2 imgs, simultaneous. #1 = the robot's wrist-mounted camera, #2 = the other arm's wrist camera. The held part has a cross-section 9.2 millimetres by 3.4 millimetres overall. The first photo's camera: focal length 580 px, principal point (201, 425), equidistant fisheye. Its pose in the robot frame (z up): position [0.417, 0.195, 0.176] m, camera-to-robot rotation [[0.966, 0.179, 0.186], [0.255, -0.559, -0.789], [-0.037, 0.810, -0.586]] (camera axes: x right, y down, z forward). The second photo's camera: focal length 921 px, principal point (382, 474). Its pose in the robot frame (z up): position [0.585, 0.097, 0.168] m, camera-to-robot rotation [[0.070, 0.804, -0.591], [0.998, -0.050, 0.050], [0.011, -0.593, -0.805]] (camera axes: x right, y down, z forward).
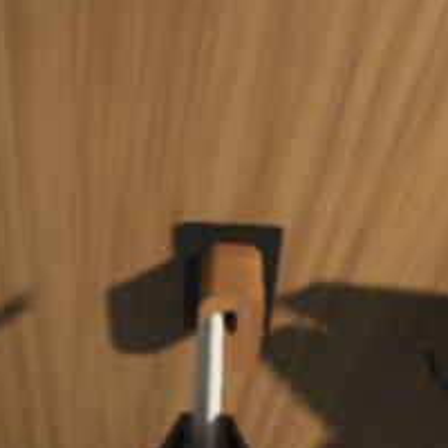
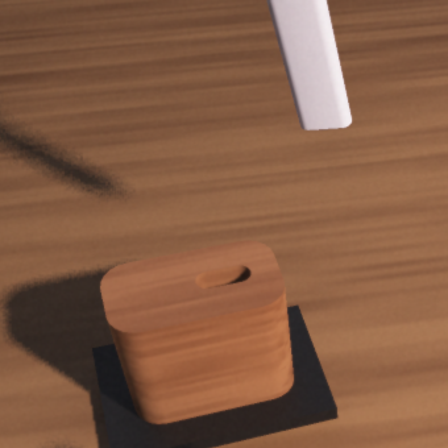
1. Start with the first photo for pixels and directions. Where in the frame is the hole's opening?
(229, 323)
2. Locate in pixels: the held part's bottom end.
(209, 323)
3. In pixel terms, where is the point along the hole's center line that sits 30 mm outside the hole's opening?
(228, 401)
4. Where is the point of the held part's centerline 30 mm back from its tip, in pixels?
(205, 434)
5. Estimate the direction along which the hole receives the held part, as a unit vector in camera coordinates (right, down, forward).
[0.04, -0.81, 0.59]
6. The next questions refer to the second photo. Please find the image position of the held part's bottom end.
(326, 124)
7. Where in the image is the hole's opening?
(223, 276)
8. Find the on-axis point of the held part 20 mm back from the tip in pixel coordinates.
(300, 16)
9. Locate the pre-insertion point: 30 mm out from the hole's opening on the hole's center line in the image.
(199, 134)
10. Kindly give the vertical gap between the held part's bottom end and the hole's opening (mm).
23.9 mm
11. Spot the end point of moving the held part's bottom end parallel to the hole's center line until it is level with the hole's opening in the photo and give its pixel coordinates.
(331, 234)
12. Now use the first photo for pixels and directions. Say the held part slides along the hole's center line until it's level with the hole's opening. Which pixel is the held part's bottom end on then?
(211, 263)
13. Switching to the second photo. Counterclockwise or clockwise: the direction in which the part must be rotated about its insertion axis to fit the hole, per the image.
counterclockwise
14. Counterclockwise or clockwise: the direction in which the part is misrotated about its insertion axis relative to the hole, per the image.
clockwise
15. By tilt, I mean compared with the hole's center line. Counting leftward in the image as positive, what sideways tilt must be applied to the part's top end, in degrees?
-10°
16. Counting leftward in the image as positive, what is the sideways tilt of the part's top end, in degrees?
10°
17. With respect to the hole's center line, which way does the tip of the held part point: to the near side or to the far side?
far side
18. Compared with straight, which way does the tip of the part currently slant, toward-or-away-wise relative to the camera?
Away from the camera
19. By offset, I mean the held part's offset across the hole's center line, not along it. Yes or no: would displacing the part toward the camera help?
Yes
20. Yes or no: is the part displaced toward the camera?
No
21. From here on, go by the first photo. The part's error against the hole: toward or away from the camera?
Toward
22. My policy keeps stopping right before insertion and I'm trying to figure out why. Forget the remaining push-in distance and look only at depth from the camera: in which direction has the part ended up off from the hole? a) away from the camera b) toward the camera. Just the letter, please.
b
